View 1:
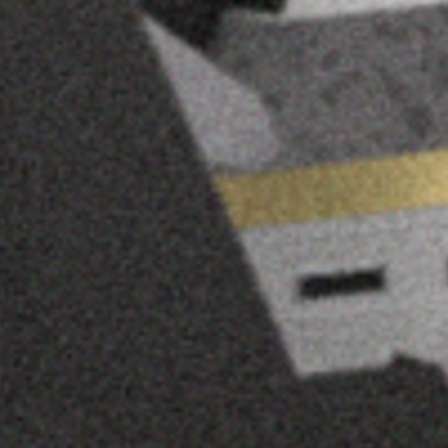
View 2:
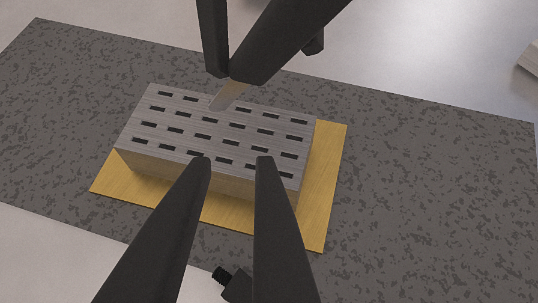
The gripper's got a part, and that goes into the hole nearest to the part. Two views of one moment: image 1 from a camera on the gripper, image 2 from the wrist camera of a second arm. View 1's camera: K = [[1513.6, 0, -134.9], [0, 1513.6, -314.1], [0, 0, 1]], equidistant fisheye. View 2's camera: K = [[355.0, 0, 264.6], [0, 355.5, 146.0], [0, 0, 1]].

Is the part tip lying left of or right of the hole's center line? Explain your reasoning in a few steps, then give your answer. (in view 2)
Leading end at (213, 111), hole at (223, 159)
Gap along the axis ≈ 54.9 mm
Pushed straight in, it lands at (225, 155)
Its miss has a component of 2.3 px right
Scale that way ≈ 1.35 px/mm
Offset = 2.3 / 1.35 = 1.7 mm
Final answer: right

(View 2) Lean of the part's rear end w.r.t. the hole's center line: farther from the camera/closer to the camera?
closer

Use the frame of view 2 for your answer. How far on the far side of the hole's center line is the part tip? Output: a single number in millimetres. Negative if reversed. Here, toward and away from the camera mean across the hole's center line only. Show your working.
View 2: leading end at (213, 111), hole at (223, 159)
View 1: leading end at (268, 157), hole at (339, 281)
Let g be the gap along the axis, d the offset away from view 2's camera, and s the offset to the right in view 2
s ≈ 1.7 mm
In view 2 it looks 30.3 mm out along the axis: 0.51 g + 0.86 d - 0.01 s = 30.3
In view 1 it looks 16.8 mm out along the axis: 0.36 g - 0.92 d - 0.15 s = 16.8
Solving: g = 54.6 mm, d = 2.8 mm
Final answer: 2.8

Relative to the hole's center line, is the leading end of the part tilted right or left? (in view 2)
left

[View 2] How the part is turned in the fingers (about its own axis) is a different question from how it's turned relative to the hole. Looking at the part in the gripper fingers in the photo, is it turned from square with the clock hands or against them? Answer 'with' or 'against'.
with

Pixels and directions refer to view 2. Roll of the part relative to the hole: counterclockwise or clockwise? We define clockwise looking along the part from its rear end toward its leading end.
counterclockwise

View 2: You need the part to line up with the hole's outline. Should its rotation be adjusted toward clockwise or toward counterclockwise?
It should be adjusted toward clockwise.
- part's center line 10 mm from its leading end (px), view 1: (211, 118)
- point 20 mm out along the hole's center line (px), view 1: (317, 234)
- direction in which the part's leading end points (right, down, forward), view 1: [0.77, 0.59, 0.27]
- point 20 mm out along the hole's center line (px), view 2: (219, 145)
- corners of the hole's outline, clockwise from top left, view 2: (216, 155), (232, 159), (231, 163), (214, 159)
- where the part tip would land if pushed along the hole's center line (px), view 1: (340, 302)
